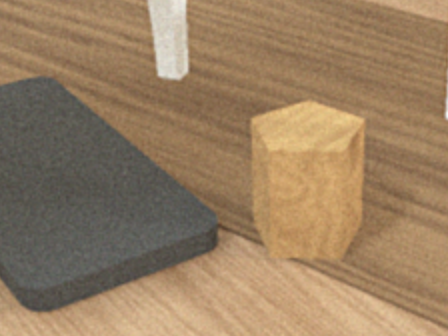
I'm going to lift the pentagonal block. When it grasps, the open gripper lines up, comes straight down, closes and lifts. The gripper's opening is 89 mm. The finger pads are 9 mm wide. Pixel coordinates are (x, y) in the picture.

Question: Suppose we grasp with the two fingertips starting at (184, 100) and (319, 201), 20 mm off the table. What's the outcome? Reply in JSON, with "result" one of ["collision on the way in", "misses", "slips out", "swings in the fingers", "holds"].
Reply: {"result": "collision on the way in"}
